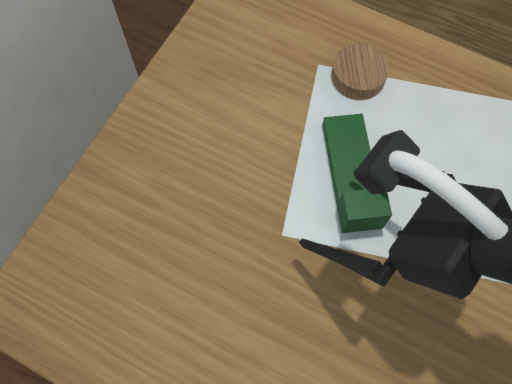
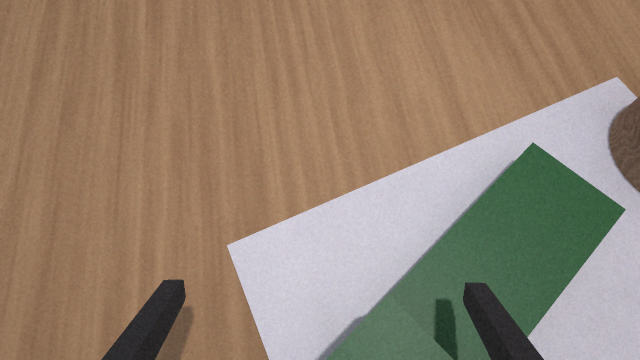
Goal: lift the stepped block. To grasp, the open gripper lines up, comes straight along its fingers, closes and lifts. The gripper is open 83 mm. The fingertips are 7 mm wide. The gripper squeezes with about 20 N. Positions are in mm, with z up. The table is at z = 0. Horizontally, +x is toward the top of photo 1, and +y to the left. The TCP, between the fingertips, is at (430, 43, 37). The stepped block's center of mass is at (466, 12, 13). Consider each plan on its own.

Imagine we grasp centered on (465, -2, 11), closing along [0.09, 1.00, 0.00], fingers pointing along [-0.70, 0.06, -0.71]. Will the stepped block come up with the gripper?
Yes

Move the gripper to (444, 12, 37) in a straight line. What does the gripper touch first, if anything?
Nothing

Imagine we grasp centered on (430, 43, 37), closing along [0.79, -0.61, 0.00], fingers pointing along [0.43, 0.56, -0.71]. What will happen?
It slips out of the fingers as they lift.

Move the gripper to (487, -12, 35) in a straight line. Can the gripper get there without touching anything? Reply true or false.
false

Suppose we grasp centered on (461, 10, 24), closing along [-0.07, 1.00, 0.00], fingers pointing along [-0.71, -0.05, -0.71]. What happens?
The fingers miss it, and close on air.

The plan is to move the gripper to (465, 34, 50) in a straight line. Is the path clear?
Yes.

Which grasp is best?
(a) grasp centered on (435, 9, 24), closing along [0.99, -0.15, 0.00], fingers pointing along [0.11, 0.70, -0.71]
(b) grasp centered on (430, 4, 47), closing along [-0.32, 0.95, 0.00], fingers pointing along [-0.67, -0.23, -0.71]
(a)

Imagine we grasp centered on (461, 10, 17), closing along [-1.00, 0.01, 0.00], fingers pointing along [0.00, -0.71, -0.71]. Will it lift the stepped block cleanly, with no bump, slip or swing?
No

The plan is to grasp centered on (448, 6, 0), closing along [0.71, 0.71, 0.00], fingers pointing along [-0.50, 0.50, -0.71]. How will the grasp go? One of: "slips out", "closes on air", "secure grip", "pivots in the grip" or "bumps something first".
bumps something first

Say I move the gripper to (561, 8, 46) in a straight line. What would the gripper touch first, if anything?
Nothing
